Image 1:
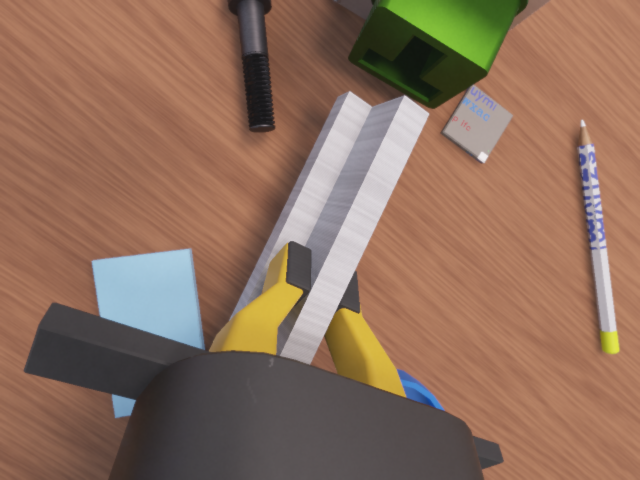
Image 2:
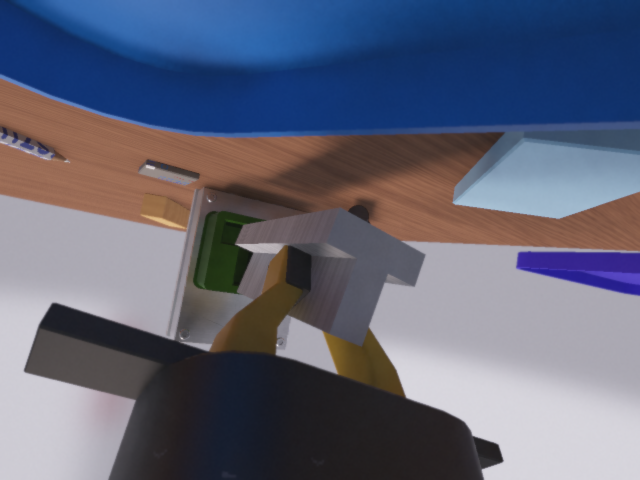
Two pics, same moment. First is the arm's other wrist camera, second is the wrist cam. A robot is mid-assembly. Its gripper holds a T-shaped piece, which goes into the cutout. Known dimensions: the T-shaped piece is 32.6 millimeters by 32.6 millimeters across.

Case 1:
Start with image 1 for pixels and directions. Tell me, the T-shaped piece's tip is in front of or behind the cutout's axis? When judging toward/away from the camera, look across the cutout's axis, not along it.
in front
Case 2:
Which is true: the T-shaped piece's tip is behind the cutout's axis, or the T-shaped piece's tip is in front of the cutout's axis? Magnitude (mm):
in front, 4.9 mm
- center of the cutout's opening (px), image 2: (250, 256)
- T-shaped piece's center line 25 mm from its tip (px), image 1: (362, 172)
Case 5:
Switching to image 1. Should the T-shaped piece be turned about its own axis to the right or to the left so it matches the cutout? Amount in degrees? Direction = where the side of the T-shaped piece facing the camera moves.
left, 13.3 degrees
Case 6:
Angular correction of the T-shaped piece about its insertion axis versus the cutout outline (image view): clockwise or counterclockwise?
counterclockwise
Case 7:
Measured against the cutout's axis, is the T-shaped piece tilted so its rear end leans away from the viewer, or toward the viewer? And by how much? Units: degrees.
0.0 degrees
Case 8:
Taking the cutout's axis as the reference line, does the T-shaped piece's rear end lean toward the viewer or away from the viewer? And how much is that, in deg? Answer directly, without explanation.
0.0 degrees
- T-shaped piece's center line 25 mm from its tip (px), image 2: (274, 269)
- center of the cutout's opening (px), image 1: (410, 65)
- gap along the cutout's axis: 21.6 mm
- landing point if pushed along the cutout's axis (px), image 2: (248, 264)
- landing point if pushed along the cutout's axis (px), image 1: (415, 60)
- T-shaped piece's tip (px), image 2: (259, 266)
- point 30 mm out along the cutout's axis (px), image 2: (266, 257)
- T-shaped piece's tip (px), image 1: (391, 112)
